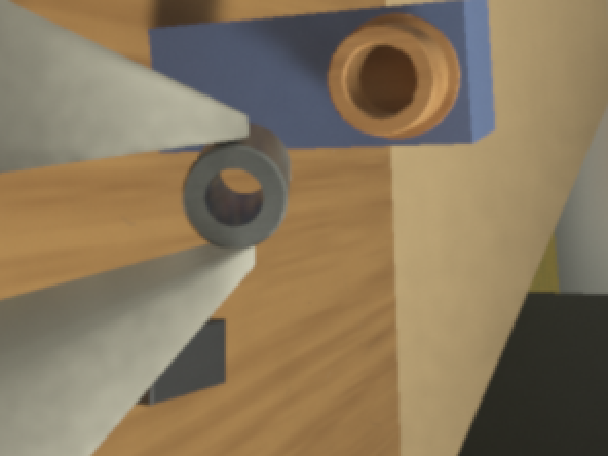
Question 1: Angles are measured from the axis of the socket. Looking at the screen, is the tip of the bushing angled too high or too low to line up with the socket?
Too high
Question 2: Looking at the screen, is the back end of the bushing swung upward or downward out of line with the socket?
downward
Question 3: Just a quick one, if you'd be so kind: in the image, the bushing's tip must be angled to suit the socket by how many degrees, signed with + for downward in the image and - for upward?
+6.9°
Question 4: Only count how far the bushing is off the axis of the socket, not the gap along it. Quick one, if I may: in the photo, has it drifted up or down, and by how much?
Down, 7.7 mm
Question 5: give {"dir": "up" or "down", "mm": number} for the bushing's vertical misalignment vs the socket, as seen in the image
{"dir": "down", "mm": 7.7}
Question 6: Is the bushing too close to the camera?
No.
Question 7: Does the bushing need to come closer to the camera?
Yes.
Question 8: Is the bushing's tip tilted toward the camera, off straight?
No.
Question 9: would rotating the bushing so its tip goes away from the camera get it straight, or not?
no
